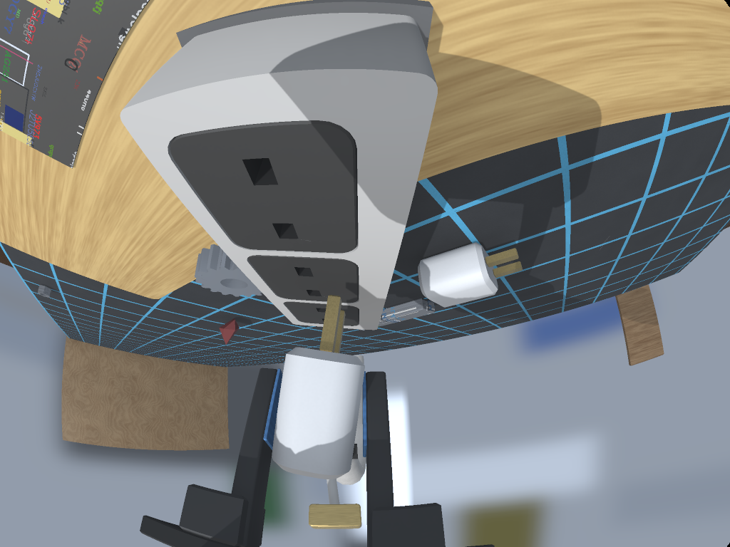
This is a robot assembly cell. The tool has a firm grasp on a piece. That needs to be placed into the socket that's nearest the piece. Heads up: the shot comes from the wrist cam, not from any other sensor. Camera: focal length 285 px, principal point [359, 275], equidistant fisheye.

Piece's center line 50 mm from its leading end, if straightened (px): [327, 443]
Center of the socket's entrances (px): [309, 283]
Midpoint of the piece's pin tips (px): [338, 304]
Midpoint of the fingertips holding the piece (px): [322, 379]
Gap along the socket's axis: 6.6 mm
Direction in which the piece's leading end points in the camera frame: [0.13, -0.94, 0.32]
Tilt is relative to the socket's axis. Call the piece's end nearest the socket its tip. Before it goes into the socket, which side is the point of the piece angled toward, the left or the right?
It's angled toward the right.
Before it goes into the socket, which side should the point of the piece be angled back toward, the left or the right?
It should be angled back toward the left.
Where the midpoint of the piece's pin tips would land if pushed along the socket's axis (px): [339, 287]
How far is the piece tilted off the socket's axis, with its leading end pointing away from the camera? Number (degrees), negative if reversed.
-3.8
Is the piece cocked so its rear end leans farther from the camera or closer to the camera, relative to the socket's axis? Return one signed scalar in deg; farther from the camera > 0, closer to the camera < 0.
3.8
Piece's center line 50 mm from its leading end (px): [318, 440]
